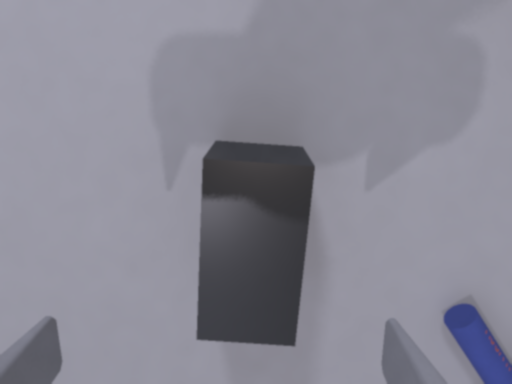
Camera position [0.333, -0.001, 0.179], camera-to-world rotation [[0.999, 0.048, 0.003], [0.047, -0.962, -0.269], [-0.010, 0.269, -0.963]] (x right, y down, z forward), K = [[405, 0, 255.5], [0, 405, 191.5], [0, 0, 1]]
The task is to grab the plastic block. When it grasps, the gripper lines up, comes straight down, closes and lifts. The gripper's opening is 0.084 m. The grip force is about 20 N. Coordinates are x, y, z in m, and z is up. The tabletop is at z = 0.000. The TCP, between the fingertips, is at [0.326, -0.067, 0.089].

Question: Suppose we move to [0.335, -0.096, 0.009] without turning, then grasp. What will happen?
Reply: It's held firmly, and lifts cleanly.

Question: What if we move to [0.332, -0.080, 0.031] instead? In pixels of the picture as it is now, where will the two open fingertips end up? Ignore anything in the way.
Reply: [146, 279] and [353, 280]

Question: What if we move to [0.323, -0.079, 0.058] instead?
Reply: [95, 314] and [342, 315]

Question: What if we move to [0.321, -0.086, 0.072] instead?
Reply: [74, 356] and [343, 358]
